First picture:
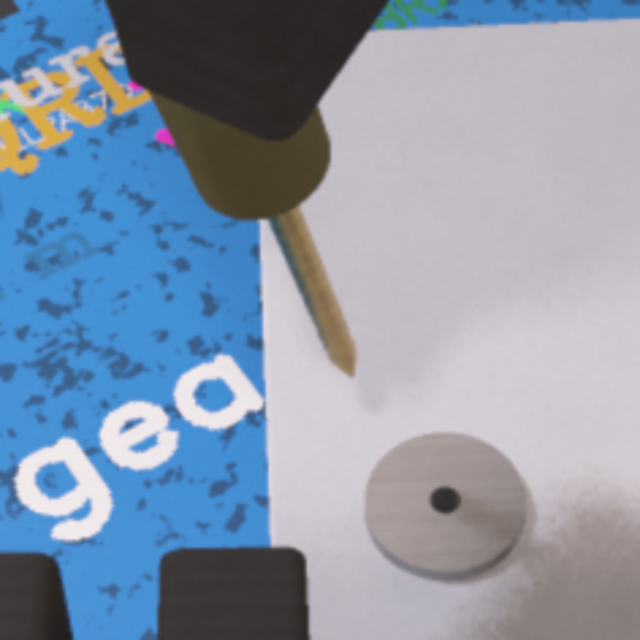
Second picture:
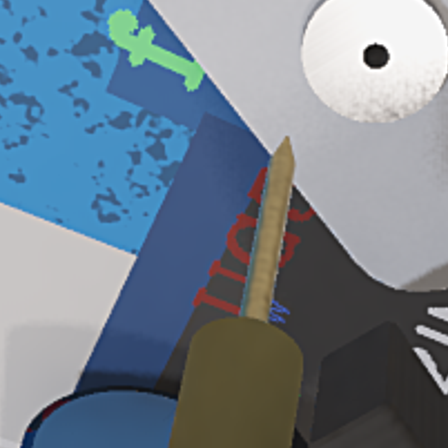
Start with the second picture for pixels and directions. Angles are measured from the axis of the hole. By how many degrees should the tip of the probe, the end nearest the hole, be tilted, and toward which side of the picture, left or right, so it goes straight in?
7° to the left
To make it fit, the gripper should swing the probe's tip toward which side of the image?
Left
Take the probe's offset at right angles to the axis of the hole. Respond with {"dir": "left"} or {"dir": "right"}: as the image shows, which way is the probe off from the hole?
{"dir": "left"}
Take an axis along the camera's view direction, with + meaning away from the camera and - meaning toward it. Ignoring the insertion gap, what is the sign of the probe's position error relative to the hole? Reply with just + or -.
+
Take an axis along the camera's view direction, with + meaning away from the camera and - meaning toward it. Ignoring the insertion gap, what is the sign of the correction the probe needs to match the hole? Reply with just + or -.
-
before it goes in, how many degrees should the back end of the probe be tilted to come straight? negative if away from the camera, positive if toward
+9°
